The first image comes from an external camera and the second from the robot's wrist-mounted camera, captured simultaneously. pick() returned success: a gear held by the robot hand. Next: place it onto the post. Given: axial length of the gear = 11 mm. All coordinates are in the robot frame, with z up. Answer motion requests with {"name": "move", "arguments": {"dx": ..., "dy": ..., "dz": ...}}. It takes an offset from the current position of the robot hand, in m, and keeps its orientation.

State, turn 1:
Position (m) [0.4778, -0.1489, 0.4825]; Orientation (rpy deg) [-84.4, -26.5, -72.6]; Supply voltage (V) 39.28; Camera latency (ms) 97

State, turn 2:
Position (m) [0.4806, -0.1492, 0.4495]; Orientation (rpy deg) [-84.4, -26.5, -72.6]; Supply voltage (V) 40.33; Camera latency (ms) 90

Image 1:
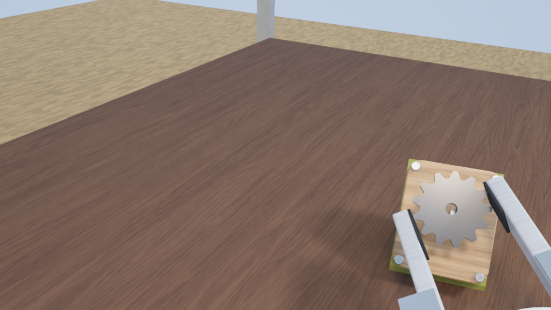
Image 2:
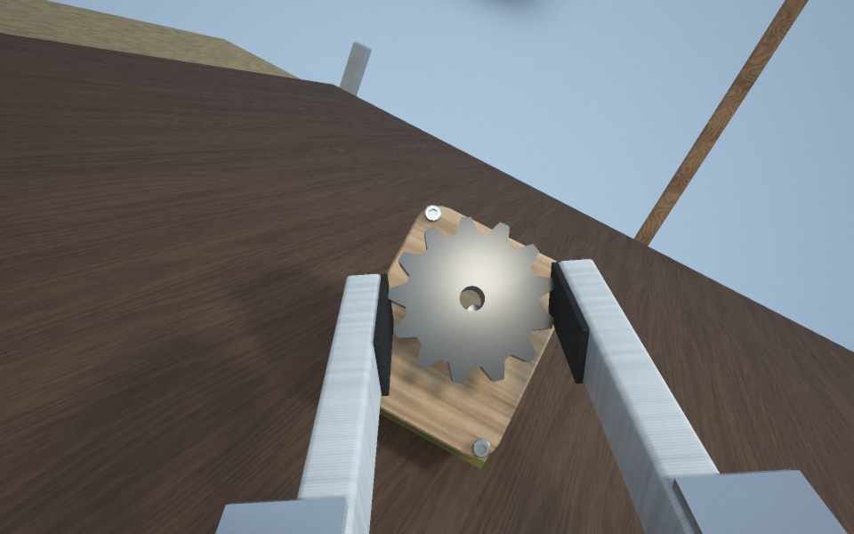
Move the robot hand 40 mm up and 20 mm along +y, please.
{"name": "move", "arguments": {"dx": 0.0000, "dy": 0.0200, "dz": 0.0400}}
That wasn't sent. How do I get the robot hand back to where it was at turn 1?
{"name": "move", "arguments": {"dx": -0.0028, "dy": 0.0003, "dz": 0.0330}}
